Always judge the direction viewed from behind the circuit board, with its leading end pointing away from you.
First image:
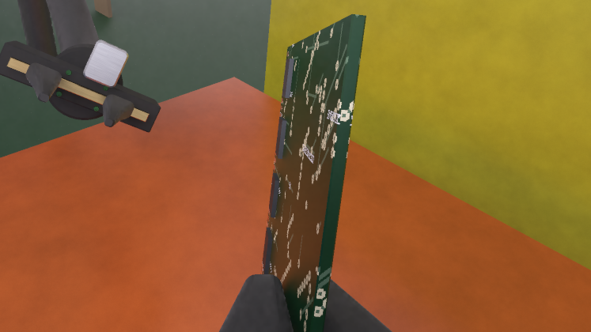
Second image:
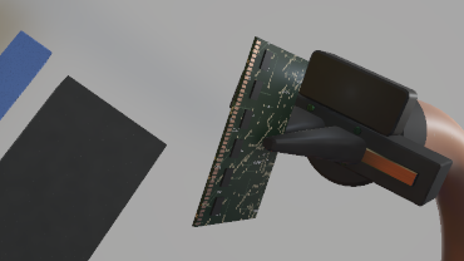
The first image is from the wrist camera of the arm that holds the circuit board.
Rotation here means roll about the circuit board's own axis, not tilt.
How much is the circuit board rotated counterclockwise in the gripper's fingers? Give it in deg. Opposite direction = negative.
-6.2

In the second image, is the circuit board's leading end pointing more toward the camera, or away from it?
toward
